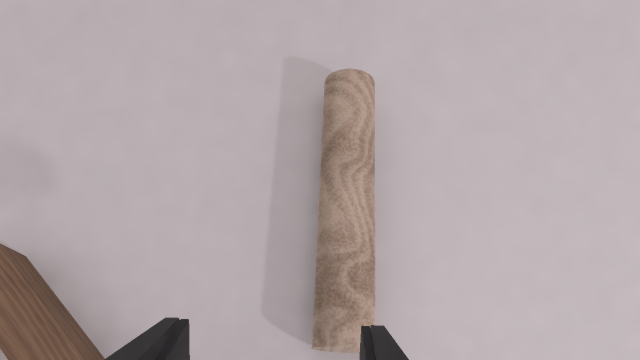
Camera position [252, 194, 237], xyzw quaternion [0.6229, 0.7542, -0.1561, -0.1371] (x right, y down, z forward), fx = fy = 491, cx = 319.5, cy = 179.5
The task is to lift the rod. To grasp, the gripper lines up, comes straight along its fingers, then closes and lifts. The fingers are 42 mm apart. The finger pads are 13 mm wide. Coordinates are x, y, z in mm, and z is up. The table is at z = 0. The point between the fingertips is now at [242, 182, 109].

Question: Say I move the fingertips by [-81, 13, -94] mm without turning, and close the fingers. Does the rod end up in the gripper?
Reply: Yes

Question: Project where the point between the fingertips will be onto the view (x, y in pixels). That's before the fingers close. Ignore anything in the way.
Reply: [351, 197]

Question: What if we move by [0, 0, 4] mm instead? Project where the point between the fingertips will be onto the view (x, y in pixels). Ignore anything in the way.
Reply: [273, 344]

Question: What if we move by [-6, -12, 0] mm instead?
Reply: [234, 311]

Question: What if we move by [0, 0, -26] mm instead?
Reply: [281, 354]

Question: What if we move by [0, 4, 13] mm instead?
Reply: [286, 343]

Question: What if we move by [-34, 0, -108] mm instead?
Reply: [307, 293]
